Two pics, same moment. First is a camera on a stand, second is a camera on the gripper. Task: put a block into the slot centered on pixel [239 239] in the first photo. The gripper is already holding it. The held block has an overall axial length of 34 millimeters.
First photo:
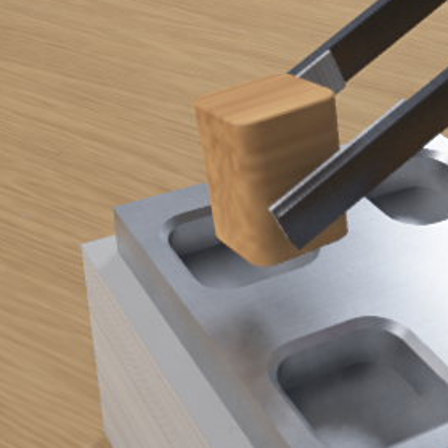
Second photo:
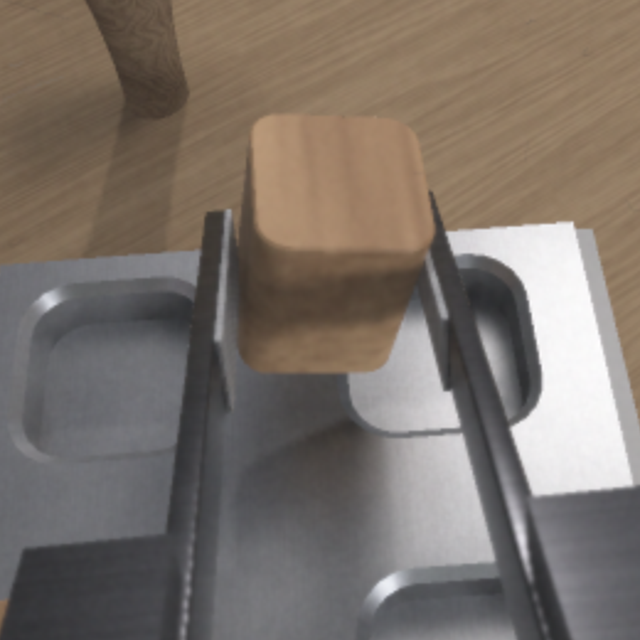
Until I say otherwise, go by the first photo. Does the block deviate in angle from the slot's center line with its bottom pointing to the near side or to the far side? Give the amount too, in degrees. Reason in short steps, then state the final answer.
If it were straight, the block would be seen about 55° from end-on
It's seen about 63° from end-on
Its rear end leans 63 - 55 = 8° to the far side, so its bottom points to the near side
Final answer: 8° to the near side

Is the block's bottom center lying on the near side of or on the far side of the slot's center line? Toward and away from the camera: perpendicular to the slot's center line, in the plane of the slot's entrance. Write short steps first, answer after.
The first photo: bottom at [281, 233], slot at [239, 239]
The second photo: bottom at [311, 308], slot at [435, 341]
Let g be the gap along the axis, d the offset away from the first photo's camera, and s the offset to the right in the first photo
s ≈ 10.3 mm
In the first photo it looks 1.2 mm out along the axis: 0.82 g + 0.58 d - 0.02 s = 1.2
In the second photo it looks -21.1 mm across the axis (right is positive): 0.95 d - 0.3 s = -21.1
Solving: g = 15.1 mm, d = -19.0 mm
Final answer: Near side

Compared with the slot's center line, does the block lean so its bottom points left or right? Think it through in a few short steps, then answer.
Bottom at [281, 233]
30 mm back along its center line: [264, 111]
If it were straight, that would be at [284, 118]
The difference has a component of 19.6 px left
At about 4.63 px/mm, that's 19.6 / 4.63 = 4.2 mm
Its rear end leans asin(4.2 / 30) = 8° that way, so its bottom points right
Final answer: Right

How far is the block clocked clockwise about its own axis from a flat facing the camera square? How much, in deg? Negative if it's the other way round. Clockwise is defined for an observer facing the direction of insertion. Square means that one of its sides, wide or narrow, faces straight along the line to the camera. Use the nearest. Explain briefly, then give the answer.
Across its bottom, its midline runs from [235, 251] to [324, 217]
Square to the camera, that would run from [229, 240] to [333, 226]
So it's rolled about 27° counterclockwise
Final answer: -27

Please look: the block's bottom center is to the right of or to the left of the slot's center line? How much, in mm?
10.3 mm right
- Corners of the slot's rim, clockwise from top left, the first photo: [157, 224], [263, 194], [324, 254], [210, 291]
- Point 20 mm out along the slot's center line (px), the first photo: [238, 172]
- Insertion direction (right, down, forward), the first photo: [0.00, 0.82, 0.57]
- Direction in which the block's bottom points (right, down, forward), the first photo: [0.13, 0.89, 0.44]
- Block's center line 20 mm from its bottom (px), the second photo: [327, 236]
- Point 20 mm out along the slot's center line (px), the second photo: [440, 284]
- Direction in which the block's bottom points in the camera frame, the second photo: [-0.15, 0.58, 0.80]
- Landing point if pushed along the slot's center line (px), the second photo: [316, 349]
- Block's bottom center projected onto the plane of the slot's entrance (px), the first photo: [279, 284]

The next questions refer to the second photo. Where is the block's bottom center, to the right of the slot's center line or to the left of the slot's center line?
Left
